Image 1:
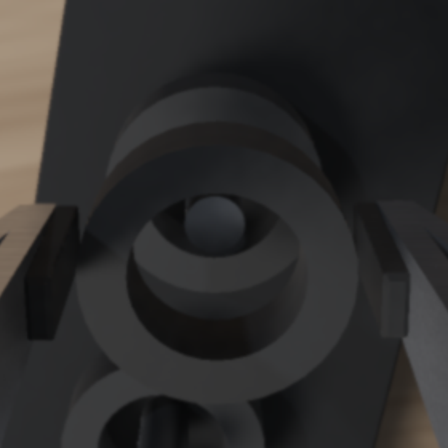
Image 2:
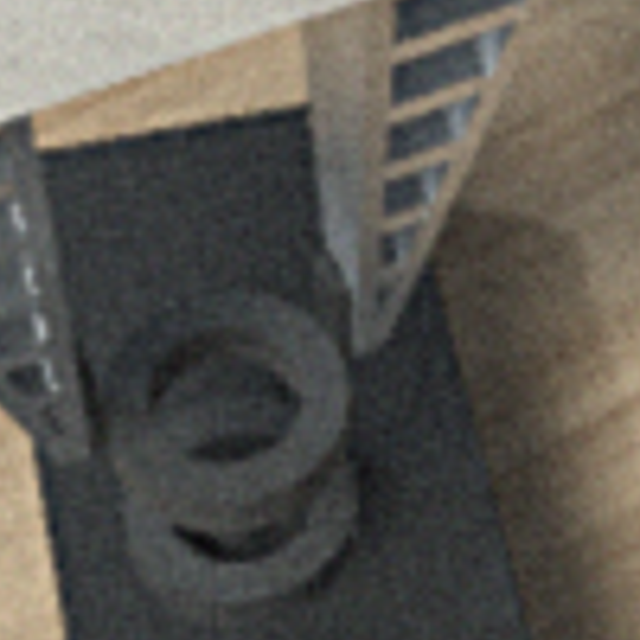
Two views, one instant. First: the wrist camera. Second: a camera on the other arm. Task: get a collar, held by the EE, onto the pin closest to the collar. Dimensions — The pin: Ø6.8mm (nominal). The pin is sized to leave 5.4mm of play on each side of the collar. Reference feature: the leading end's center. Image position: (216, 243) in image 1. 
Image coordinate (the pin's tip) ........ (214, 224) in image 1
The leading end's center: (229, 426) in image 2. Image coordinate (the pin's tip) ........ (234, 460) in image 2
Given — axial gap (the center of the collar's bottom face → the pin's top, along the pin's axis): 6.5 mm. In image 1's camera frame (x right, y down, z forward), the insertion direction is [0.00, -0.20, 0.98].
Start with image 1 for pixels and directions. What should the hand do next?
It's lined up and straight, so push it straight on.

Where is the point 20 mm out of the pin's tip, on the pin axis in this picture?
(215, 323)

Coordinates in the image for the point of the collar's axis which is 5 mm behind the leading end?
(216, 267)

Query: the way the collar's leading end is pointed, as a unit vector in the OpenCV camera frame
[0.00, -0.20, 0.98]

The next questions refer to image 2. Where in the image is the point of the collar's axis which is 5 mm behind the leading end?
(226, 405)

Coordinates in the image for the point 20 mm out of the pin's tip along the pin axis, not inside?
(222, 374)

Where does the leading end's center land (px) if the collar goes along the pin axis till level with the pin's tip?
(233, 453)

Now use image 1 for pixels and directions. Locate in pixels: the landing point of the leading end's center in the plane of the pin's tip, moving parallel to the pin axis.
(216, 217)
